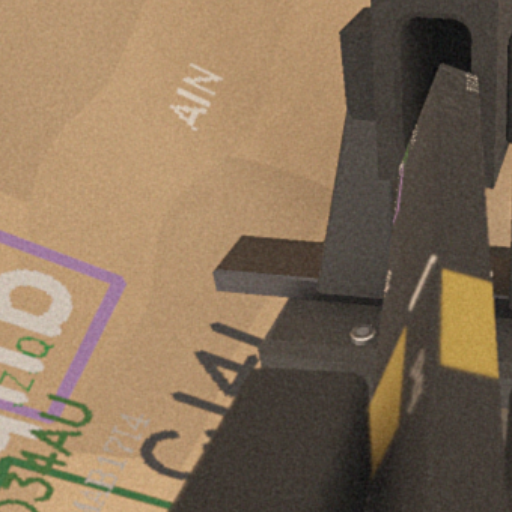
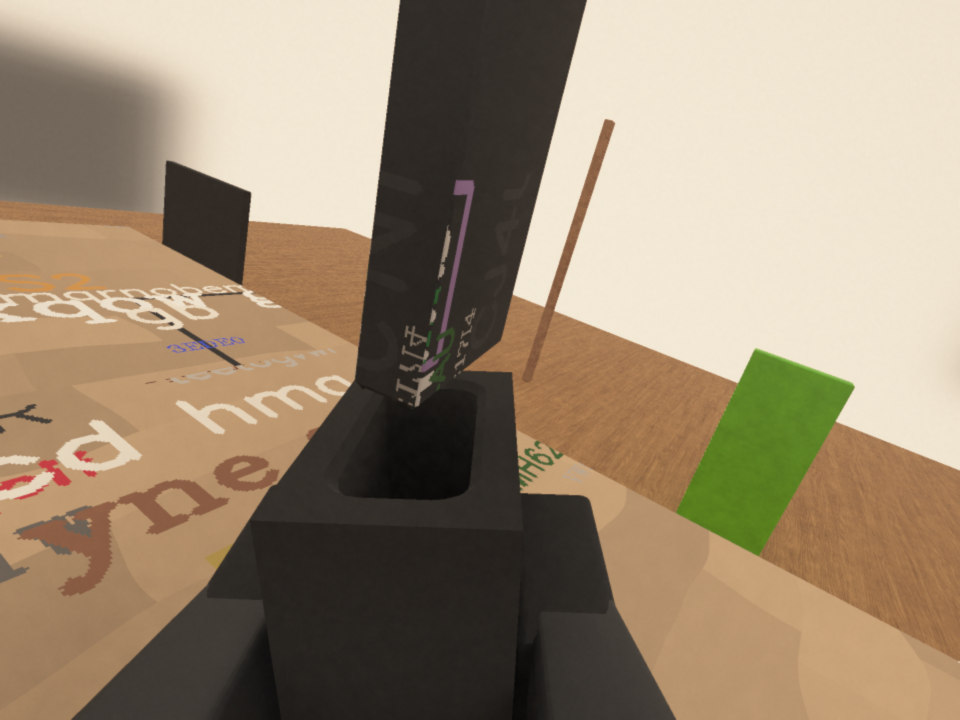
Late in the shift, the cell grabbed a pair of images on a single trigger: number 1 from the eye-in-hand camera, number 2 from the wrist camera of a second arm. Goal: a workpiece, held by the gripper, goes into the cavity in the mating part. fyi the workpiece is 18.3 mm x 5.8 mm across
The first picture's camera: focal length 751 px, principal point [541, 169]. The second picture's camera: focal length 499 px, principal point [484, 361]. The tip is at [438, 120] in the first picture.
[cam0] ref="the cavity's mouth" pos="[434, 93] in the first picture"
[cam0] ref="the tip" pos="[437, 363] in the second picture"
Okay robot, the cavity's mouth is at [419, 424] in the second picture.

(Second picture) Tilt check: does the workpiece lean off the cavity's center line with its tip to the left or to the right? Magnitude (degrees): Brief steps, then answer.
Tip at [437, 363]
20 mm back along its center line: [482, 134]
If it were straight, that would be at [435, 129]
The difference has a component of 45.2 px to the right
At about 12.73 px/mm, that's 45.2 / 12.73 = 3.6 mm
Its rear end leans asin(3.6 / 20) = 10° that way, so its tip points to the left
=> Left, 10°
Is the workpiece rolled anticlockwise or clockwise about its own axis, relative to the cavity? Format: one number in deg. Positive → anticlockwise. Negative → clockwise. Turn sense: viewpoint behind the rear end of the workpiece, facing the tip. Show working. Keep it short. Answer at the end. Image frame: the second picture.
Across its tip, its midline runs from [414, 354] to [460, 373]
Matched to the cavity, that would run from [411, 358] to [463, 369]
So it's rolled about 21° clockwise
=> -21
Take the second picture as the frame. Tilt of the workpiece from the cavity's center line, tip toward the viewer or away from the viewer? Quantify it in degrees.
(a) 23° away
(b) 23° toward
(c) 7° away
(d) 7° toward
c
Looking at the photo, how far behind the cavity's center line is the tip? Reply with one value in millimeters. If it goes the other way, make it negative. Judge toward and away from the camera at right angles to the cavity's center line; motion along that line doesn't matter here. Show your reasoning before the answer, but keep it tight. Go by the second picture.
The second picture: tip at [437, 363], cavity at [419, 424]
The first picture: tip at [438, 120], cavity at [434, 93]
Let g be the gap along the axis, d the offset away from the second picture's camera, and s the offset to the right in the second picture
s ≈ 1.8 mm
In the second picture it looks 5.6 mm out along the axis: 0.89 g + 0.45 d - 0.01 s = 5.6
In the first picture it looks 3.1 mm out along the axis: 0.38 g - 0.69 d - 0.61 s = 3.1
Solving: g = 7.3 mm, d = -2.0 mm
=> -2.0
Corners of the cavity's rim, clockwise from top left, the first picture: [397, 16], [470, 21], [469, 164], [401, 158]
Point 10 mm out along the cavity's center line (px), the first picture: [420, 114]
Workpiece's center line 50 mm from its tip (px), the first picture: [428, 354]
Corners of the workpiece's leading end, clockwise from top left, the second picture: [359, 388], [454, 330], [495, 345], [412, 411]
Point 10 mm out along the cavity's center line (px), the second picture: [417, 329]
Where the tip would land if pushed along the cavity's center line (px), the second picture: [437, 433]
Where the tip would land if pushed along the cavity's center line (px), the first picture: [447, 104]
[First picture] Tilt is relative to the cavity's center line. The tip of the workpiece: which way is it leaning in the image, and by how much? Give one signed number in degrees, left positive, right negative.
11°
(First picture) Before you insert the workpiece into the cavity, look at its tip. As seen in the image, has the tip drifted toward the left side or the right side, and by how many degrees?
The left side, 11 degrees
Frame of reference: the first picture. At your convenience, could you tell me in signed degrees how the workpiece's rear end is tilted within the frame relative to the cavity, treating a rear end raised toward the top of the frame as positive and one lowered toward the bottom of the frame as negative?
-6°
